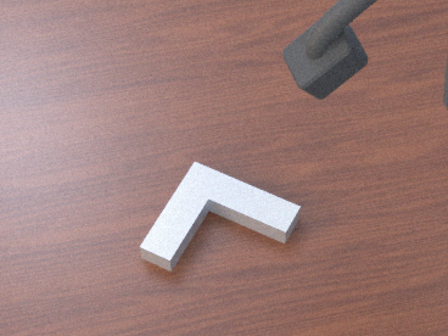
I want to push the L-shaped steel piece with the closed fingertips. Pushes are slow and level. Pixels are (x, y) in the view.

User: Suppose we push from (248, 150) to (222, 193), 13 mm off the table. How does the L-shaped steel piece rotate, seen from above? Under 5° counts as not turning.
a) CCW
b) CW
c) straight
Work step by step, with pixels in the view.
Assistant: In the view, it goes mostly down.
The center of mass is at (213, 212).
The push's line passes through the center of mass.
Pushing down, through the center of mass, slides it with almost no turn.
Answer: c
